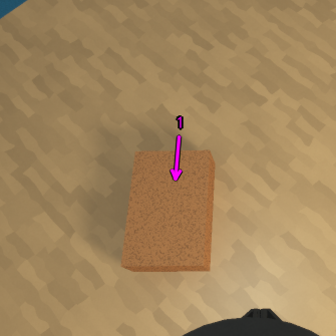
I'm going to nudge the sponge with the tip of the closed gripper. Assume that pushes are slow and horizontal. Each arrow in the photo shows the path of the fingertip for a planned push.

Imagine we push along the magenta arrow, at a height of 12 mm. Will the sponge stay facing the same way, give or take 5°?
Yes
